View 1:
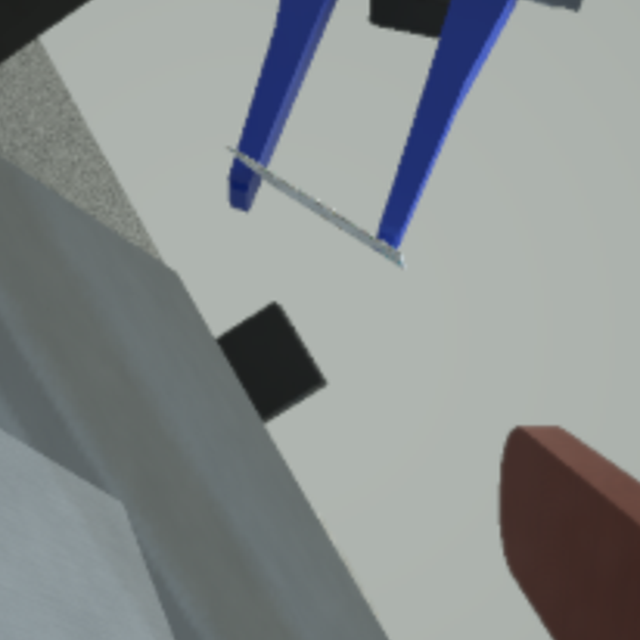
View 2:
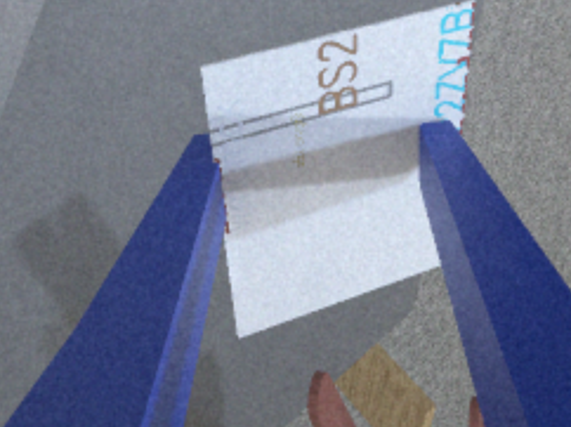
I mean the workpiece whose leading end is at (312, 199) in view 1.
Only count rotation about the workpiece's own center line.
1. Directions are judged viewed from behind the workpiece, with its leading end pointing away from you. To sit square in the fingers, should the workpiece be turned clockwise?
yes

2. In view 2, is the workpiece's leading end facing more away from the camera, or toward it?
away

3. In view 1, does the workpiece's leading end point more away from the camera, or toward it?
toward

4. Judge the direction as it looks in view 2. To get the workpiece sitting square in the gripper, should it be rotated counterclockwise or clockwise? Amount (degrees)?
clockwise, 15.8°

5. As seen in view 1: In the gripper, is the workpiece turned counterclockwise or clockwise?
clockwise
